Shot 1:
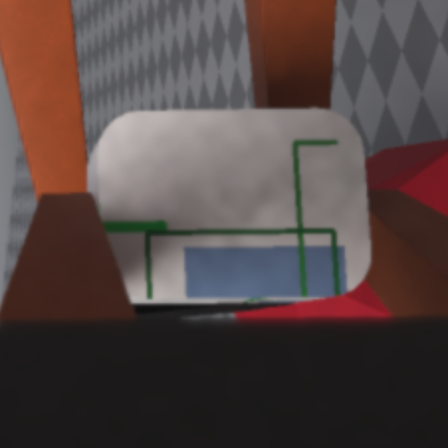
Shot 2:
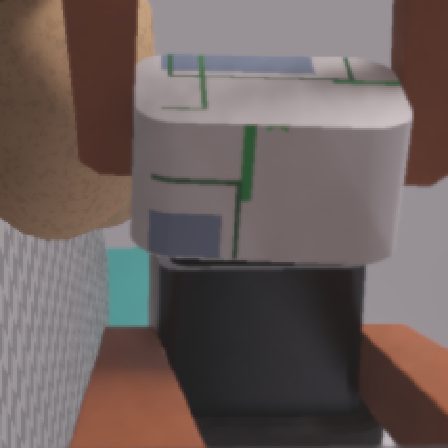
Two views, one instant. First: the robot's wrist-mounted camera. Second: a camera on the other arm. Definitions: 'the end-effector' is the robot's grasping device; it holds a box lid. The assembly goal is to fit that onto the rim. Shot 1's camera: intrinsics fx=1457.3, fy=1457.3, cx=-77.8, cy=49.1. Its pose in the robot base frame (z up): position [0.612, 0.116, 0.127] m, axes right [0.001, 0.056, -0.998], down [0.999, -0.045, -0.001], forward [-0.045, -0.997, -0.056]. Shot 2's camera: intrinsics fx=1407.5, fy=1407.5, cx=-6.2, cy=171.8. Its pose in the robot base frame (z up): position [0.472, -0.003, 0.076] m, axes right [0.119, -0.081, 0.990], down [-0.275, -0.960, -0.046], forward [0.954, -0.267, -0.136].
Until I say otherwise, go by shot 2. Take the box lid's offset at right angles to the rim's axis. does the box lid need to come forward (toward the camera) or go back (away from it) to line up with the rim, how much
back, 4.6 mm
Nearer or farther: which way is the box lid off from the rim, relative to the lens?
Nearer
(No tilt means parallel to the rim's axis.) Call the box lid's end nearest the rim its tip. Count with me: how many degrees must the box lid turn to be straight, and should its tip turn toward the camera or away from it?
9 degrees, toward the camera.
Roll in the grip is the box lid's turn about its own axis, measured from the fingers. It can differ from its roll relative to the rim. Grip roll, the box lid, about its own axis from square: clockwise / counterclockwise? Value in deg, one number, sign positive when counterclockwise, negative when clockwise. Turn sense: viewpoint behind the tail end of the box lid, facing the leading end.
0
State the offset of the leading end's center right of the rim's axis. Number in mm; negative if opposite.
0.3
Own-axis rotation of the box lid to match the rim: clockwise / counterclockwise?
Counterclockwise
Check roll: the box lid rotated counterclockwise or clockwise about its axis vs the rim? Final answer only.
Clockwise
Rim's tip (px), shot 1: (202, 252)
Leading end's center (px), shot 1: (209, 216)
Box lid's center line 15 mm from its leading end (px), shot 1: (231, 203)
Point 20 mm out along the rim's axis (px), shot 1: (236, 269)
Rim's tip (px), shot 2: (254, 246)
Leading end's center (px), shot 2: (258, 219)
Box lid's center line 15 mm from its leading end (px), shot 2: (267, 95)
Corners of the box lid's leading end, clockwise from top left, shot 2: (132, 177), (375, 185), (401, 268), (129, 257)
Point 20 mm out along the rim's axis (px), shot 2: (260, 77)
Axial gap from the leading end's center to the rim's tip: 4.8 mm
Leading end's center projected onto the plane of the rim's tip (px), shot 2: (256, 260)
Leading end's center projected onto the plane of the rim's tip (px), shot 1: (202, 213)
